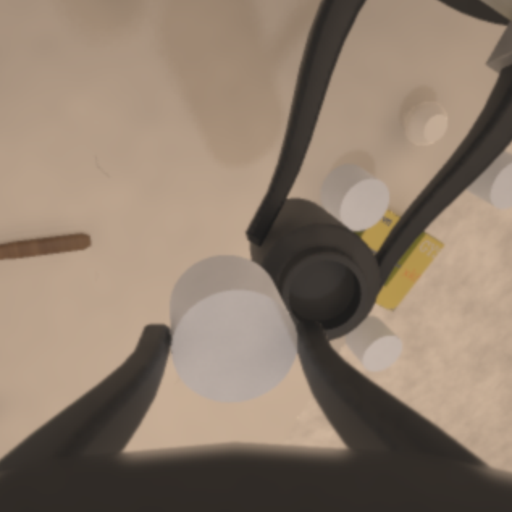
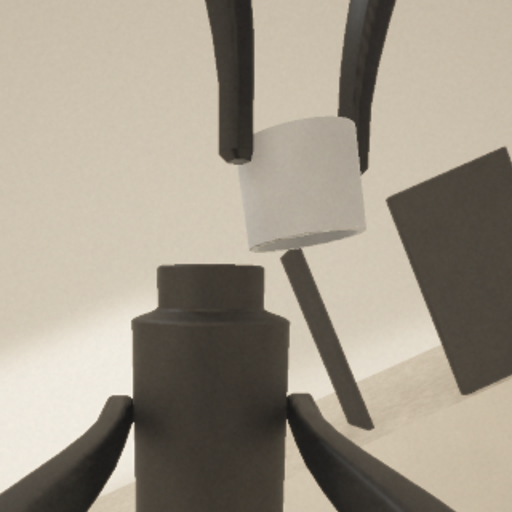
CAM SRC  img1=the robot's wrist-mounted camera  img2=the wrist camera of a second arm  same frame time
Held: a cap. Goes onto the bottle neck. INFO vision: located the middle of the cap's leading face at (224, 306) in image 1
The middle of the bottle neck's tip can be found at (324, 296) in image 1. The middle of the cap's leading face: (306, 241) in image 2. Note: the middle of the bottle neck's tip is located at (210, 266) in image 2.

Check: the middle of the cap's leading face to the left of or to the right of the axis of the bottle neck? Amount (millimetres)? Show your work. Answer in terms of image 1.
Leading end at (224, 306), bottle neck at (324, 296)
Gap along the axis ≈ 7.4 mm
Pushed straight on, it lands at (224, 299)
Its miss has a component of 97.9 px left
Scale that way ≈ 3.34 px/mm
Offset = 97.9 / 3.34 = 29.3 mm
=> 29.3 mm left

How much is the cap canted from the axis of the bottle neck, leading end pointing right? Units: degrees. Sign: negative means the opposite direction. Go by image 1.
-4

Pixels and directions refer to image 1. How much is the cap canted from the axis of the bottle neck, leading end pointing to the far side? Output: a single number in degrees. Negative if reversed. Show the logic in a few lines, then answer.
Leading end at (224, 306)
20 mm back along its center line: (232, 337)
If it were straight, that would be at (223, 328)
The difference has a component of 11.2 px to the far side
At about 3.7 px/mm, that's 11.2 / 3.7 = 3.0 mm
Its tail end leans asin(3.0 / 20) = 9° that way, so its leading end points to the near side
=> -9
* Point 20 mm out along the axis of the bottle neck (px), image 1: (336, 316)
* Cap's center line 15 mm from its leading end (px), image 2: (299, 184)
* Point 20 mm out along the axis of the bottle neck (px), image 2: (211, 180)
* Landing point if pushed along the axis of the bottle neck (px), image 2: (305, 269)
